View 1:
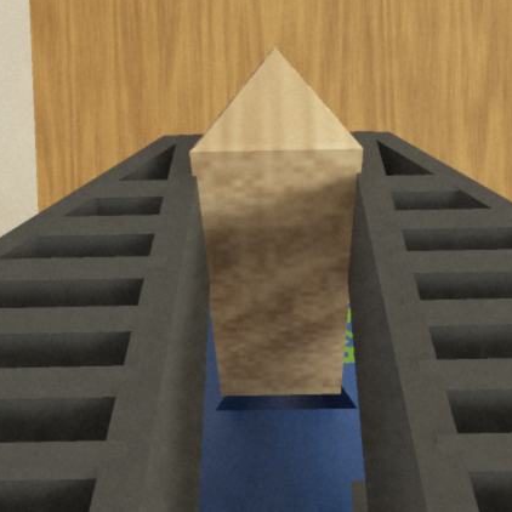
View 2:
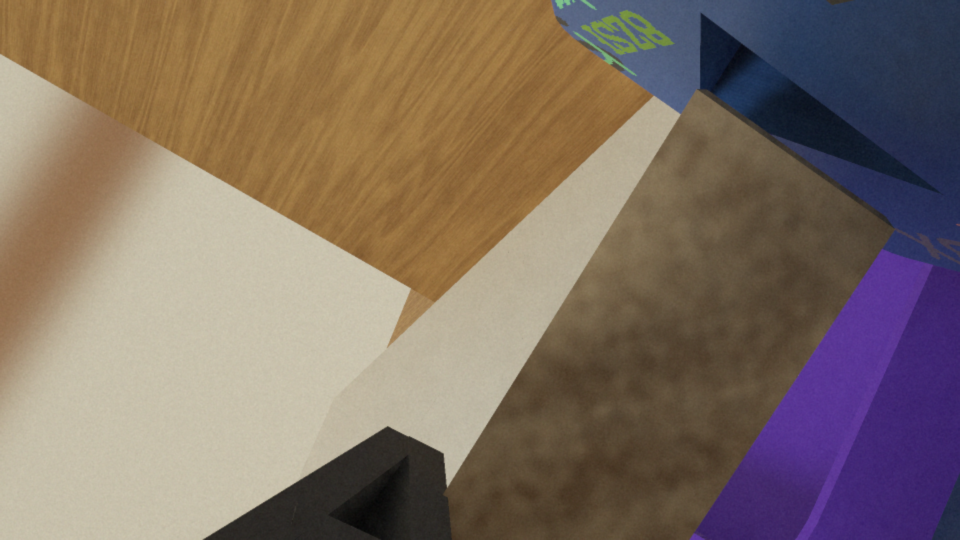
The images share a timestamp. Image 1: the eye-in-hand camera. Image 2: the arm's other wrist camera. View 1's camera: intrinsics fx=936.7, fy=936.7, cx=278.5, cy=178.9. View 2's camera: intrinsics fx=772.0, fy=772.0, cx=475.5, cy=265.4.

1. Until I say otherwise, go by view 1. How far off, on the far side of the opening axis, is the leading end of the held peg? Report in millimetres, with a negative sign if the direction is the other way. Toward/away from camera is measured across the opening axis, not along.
-0.4
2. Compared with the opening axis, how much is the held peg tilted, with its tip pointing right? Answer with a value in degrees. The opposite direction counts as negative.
0.4
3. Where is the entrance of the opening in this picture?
[285, 372]
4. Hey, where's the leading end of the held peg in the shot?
[280, 365]
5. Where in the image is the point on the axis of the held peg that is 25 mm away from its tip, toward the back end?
[278, 272]
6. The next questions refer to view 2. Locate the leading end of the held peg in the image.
[763, 151]
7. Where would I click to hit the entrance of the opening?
[776, 108]
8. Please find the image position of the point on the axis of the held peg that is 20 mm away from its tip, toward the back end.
[609, 391]
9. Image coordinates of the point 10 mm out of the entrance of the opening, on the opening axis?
[697, 230]
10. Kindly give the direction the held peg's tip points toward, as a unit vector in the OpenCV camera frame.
[0.52, -0.85, -0.08]
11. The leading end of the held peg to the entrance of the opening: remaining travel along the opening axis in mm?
3.0 mm
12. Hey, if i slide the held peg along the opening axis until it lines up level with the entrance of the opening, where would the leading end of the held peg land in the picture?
[787, 114]
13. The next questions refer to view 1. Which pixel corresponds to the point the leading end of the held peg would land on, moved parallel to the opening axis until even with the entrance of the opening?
[280, 374]
